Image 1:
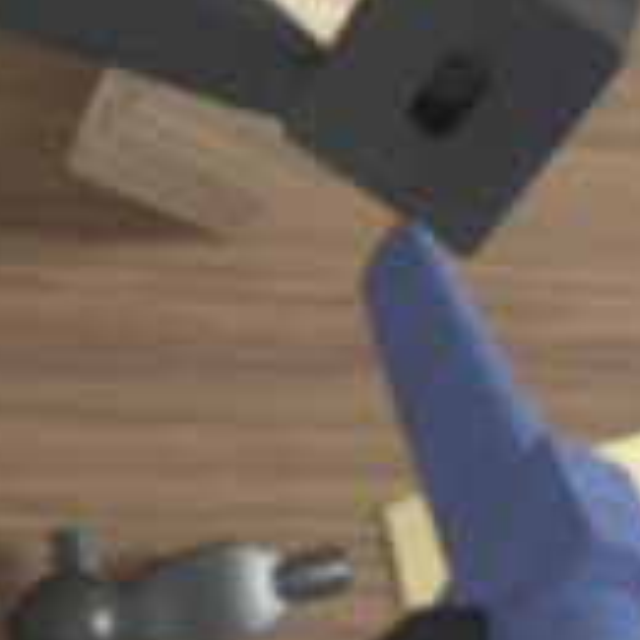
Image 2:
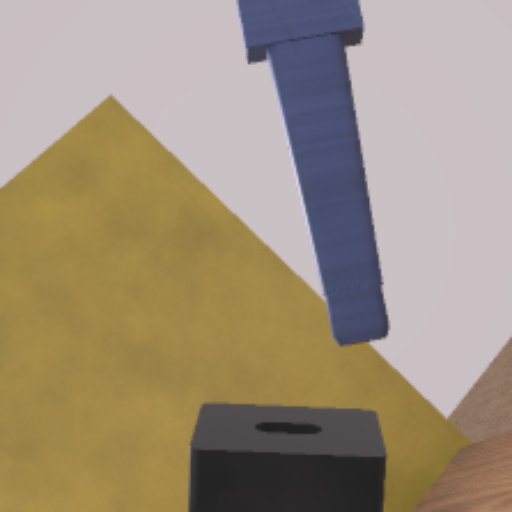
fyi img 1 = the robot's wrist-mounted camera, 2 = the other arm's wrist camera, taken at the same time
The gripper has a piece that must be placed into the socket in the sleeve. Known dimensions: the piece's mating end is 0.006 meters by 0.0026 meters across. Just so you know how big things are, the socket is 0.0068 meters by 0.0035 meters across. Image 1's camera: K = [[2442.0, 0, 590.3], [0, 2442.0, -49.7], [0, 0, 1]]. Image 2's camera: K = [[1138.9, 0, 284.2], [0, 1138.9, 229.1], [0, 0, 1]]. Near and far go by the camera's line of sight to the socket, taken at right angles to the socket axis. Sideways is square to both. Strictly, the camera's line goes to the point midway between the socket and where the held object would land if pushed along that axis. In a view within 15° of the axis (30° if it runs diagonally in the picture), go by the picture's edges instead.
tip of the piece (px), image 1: [389, 255]
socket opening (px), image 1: [450, 93]
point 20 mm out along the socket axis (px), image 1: [384, 234]
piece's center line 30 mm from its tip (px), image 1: [506, 522]
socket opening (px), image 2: [288, 428]
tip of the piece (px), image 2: [363, 341]
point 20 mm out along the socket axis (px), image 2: [297, 232]
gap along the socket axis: 8.7 mm
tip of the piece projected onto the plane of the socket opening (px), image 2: [358, 424]
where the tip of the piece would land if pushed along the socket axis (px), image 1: [417, 193]
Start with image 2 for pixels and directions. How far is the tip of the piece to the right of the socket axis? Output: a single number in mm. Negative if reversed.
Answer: +7.1
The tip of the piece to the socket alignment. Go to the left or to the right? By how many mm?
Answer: left, 7.1 mm
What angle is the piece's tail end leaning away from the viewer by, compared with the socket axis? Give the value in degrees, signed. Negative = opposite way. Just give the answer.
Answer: +19
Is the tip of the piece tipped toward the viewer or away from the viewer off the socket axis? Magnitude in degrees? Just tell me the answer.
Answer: toward, 19 degrees
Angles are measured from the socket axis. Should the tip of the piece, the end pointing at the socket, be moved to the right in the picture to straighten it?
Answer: No
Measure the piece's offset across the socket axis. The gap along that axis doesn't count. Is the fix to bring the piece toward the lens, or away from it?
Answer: Toward the lens, 2.5 mm.
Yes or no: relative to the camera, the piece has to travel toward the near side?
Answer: Yes
